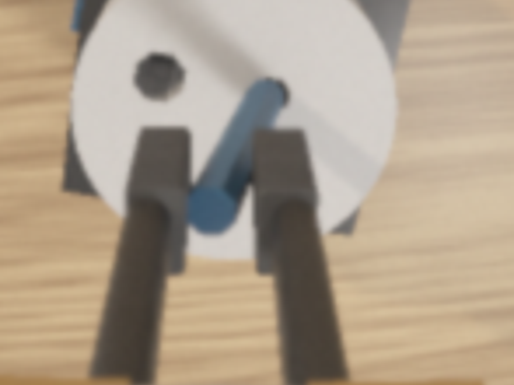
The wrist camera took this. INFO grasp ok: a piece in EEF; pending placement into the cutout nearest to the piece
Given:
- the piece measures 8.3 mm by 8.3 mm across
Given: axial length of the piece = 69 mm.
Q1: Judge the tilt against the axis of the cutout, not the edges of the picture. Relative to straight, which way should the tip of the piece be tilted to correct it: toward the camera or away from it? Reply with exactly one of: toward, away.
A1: toward
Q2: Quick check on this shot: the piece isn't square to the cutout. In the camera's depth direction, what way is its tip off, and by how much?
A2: Away from the camera, 6°
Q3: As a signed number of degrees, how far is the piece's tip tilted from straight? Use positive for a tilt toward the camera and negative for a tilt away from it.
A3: -6°
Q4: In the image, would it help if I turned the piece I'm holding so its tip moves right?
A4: No
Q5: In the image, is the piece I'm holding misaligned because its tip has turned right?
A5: Yes
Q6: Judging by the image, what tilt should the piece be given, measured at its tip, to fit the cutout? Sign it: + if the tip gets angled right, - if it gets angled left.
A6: -9°
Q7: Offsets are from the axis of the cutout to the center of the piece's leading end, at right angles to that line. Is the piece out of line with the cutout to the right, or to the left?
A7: left
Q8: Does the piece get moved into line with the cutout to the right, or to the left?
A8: right
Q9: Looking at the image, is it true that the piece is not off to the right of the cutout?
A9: Yes
